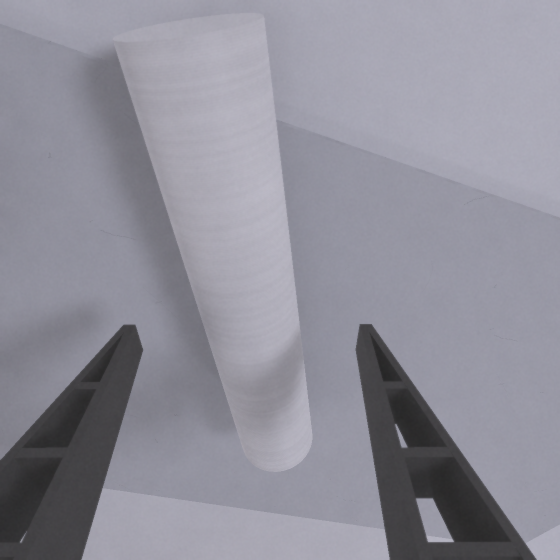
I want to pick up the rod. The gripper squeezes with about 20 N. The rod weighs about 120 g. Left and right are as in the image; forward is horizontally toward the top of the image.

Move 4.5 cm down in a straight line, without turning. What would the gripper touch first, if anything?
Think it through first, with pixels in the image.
Path of the gripper's tip: [248, 337] to [255, 253]
Height above the table: 3.0 cm to -1.5 cm
After 3.1 cm, a finger hits the table at [352, 263].
Answer: The table
